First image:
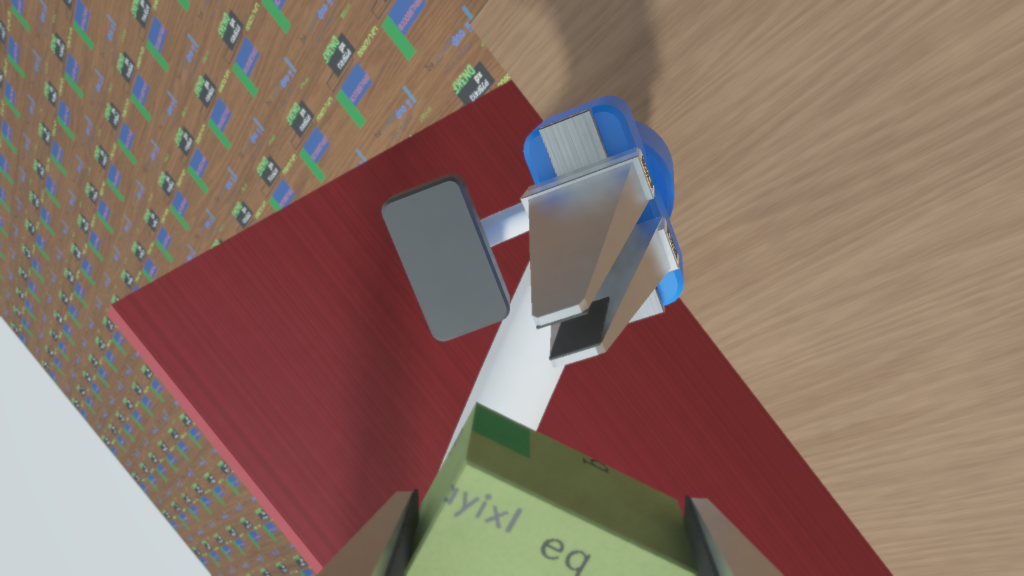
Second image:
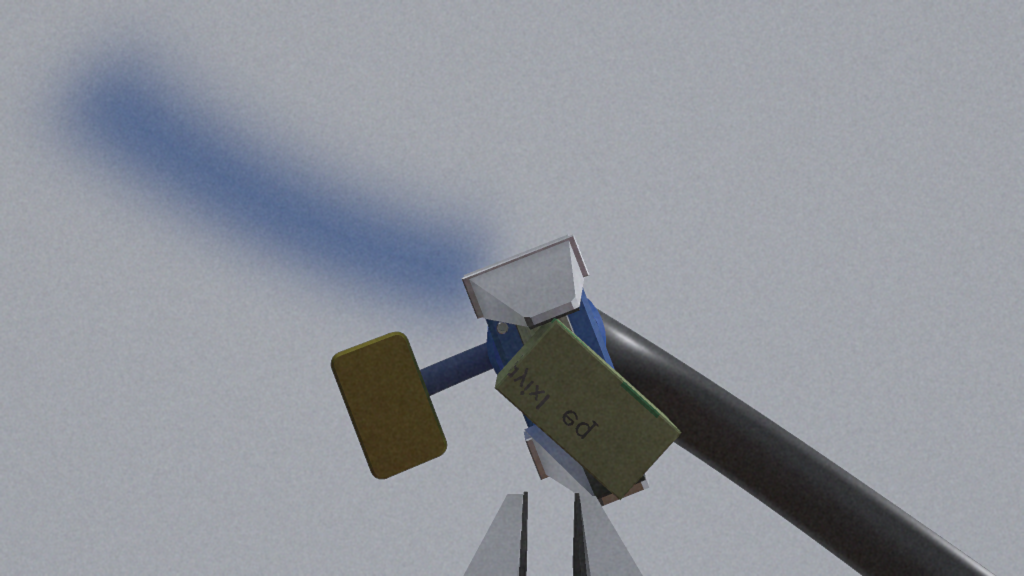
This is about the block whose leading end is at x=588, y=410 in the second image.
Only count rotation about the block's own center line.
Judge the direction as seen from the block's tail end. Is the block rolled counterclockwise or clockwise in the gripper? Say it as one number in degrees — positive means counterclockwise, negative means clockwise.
-27
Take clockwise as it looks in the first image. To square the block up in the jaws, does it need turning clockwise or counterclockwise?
Counterclockwise
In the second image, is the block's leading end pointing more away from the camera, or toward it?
Toward
